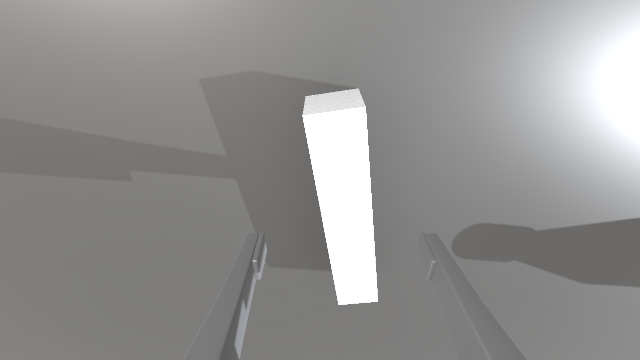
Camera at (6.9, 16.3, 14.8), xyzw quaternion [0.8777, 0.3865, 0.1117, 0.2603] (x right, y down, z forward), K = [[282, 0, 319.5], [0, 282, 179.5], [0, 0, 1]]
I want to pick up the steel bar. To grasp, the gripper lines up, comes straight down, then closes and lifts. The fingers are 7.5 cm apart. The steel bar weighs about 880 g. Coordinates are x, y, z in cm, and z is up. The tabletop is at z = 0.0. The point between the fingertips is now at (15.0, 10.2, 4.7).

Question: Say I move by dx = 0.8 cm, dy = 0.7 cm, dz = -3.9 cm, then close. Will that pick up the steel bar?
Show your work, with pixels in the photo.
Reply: Open fingertips: (293, 196) and (415, 196)
Their height above the table: 0.8 cm
Way in: clear.
The fingers overlap it by 2.1 cm from their tips.
Width at the pads: 2.8 cm
Once gripped, the pads press on it about 5° from head-on.
Weight: about 880 g
Center of mass: (346, 213), 0.8 cm horizontally from the middle of where it's gripped
The pads can hold that.
Answer: Yes.
